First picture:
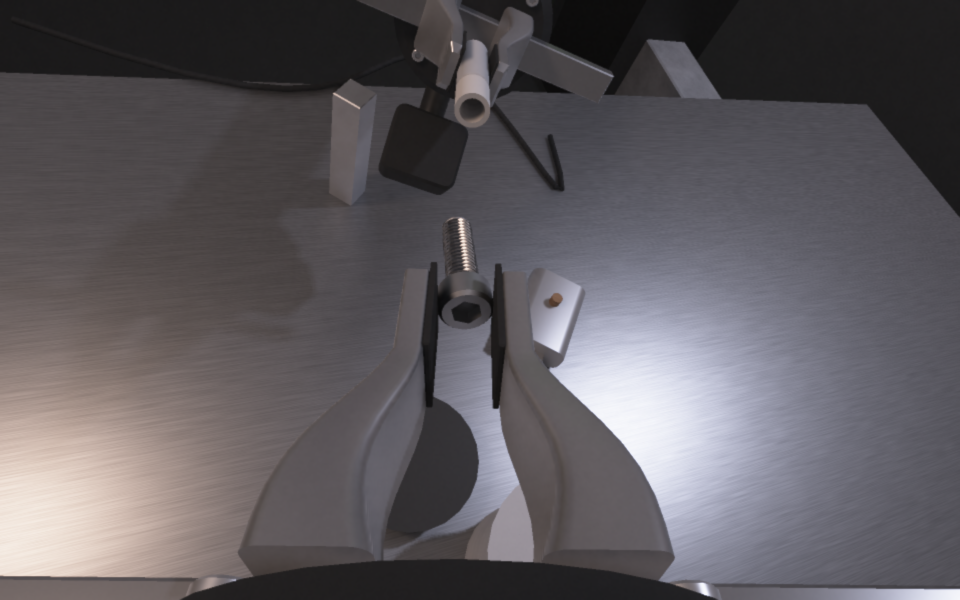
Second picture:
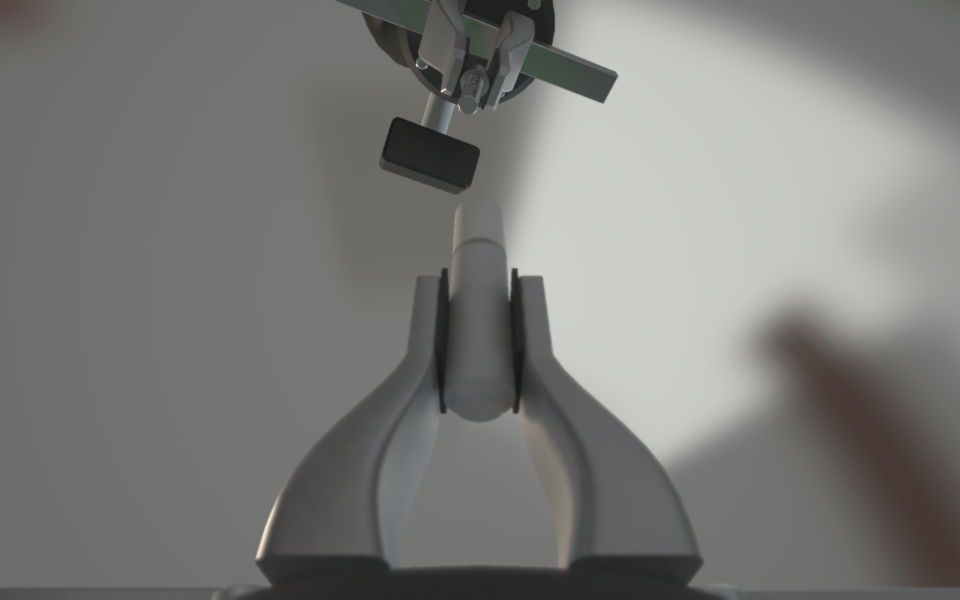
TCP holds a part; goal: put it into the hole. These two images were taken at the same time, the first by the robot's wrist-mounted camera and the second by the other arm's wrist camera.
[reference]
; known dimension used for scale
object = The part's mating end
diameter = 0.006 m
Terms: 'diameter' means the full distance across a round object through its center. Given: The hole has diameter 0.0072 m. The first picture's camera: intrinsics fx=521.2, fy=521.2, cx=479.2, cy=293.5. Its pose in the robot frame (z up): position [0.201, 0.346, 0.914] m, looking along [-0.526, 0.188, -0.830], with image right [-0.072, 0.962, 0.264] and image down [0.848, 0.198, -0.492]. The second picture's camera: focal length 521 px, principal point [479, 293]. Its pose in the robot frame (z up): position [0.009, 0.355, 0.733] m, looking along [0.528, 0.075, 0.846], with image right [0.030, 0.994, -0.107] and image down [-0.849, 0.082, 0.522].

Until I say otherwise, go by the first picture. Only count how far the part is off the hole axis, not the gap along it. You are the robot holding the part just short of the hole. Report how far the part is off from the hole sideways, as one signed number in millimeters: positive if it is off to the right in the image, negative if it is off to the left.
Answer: -2.7 mm

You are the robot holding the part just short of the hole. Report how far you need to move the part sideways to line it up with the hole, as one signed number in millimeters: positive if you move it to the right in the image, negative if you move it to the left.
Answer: +2.7 mm

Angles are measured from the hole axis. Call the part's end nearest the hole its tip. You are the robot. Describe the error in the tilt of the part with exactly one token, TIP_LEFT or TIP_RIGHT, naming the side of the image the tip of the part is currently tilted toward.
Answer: TIP_LEFT

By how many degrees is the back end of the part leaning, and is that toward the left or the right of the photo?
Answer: 6°, toward the right.

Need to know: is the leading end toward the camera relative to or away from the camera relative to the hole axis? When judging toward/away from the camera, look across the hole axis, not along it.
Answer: toward

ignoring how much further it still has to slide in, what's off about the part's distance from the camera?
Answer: it's too close
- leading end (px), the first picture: [456, 228]
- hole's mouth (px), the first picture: [472, 110]
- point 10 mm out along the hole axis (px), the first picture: [471, 126]
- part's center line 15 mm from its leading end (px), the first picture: [462, 279]
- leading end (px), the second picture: [468, 105]
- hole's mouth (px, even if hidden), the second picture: [479, 217]
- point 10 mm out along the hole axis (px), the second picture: [479, 192]
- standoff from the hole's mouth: 60.5 mm
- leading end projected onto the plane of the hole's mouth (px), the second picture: [463, 224]
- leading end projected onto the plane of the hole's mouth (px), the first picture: [463, 101]

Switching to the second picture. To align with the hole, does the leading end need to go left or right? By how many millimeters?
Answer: 3.4 mm right
